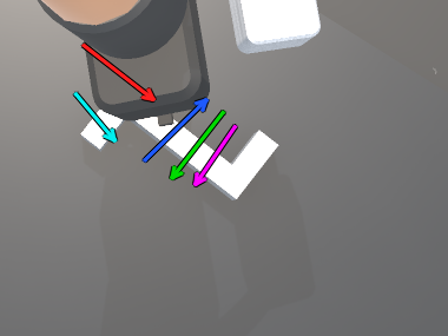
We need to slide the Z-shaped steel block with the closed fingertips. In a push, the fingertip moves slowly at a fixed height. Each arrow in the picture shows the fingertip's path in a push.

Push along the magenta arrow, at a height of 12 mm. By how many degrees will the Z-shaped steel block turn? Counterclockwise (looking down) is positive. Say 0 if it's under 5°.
-29
